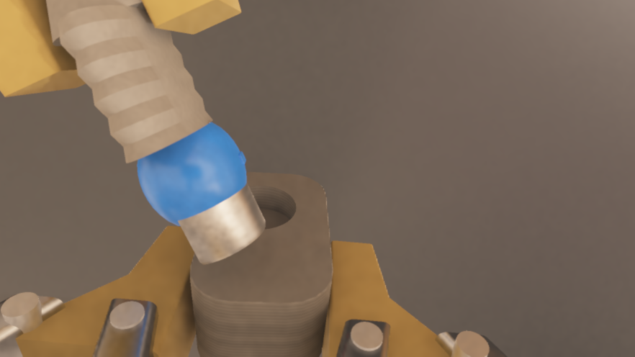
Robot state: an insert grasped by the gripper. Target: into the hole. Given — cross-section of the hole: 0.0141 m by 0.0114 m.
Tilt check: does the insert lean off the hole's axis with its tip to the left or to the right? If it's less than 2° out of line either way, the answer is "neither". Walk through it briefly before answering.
Tip at (229, 242)
30 mm back along its center line: (130, 48)
If it were straight, that would be at (222, 38)
The difference has a component of 106.1 px to the left
At about 8.54 px/mm, that's 106.1 / 8.54 = 12.4 mm
Its back end leans asin(12.4 / 30) = 24° that way, so its tip points to the right
Answer: Right

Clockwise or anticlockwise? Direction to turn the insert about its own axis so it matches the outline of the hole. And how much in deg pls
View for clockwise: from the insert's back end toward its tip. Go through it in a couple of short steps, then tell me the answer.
Across its tip, its midline runs from (200, 254) to (257, 230)
Matched to the hole, that would run from (201, 252) to (257, 231)
So it's rolled about 6° anticlockwise
Answer: 6° clockwise

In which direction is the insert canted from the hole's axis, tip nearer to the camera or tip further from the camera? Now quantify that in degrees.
22° nearer

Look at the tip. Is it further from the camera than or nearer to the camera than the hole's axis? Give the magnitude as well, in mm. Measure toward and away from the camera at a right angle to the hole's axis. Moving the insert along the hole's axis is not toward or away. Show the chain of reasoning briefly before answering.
Tip at (229, 242), hole at (259, 206)
Gap along the axis ≈ 6.8 mm
Pushed straight in, it lands at (230, 274)
Its miss has a component of 67.3 px nearer to the camera
Scale that way ≈ 3.75 px/mm
Offset = 67.3 / 3.75 = 17.9 mm
Answer: 17.9 mm nearer

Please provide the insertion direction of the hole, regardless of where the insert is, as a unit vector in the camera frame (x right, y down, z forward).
[-0.08, 0.84, 0.54]

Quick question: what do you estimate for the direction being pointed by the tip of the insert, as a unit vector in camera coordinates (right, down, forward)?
[0.39, 0.89, 0.24]

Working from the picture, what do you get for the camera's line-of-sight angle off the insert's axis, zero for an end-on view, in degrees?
73

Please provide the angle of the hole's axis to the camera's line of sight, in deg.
53

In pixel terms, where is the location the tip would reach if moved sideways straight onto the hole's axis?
(260, 176)
